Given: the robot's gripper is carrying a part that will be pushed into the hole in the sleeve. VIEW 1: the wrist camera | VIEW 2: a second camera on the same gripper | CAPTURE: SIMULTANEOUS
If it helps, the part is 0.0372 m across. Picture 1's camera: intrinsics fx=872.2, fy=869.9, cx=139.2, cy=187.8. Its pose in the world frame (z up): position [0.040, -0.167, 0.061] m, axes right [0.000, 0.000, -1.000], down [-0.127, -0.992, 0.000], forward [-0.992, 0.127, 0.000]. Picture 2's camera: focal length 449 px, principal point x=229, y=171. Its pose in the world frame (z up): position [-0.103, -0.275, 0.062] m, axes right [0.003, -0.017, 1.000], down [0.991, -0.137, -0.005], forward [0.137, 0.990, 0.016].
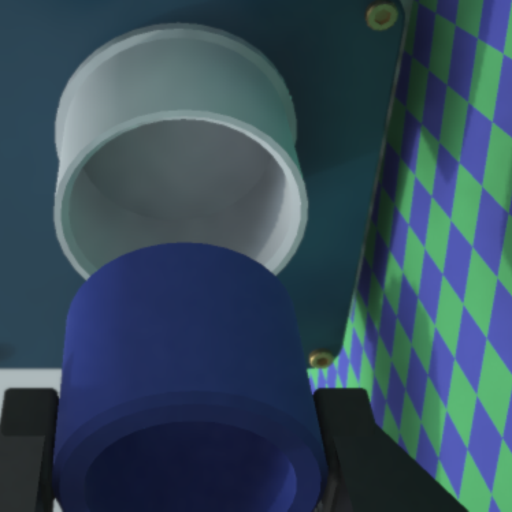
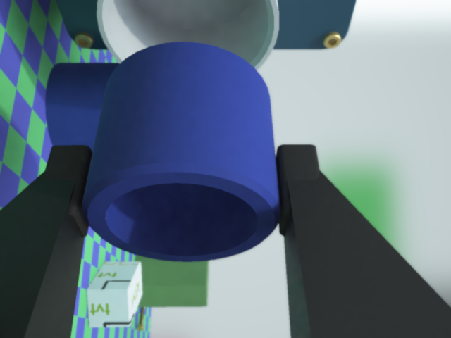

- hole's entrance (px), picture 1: x=180, y=219
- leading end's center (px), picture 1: x=180, y=331
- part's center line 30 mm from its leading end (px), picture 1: x=189, y=490
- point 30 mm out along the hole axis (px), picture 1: x=187, y=332
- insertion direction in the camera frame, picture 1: [0.00, -0.58, 0.81]
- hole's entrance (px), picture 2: x=189, y=29
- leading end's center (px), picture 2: x=188, y=107
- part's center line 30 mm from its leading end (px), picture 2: x=182, y=224
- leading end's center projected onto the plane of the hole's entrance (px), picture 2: x=192, y=26
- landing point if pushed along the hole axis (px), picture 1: x=175, y=222
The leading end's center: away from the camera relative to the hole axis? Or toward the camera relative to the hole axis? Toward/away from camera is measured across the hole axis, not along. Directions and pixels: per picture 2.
toward
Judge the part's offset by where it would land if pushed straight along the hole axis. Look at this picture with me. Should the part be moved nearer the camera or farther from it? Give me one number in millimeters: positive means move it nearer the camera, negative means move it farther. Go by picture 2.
-0.8 mm
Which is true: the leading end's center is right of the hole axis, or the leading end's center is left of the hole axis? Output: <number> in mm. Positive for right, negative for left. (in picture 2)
+0.9
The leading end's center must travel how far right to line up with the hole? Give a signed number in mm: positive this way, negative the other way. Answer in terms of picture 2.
-0.9
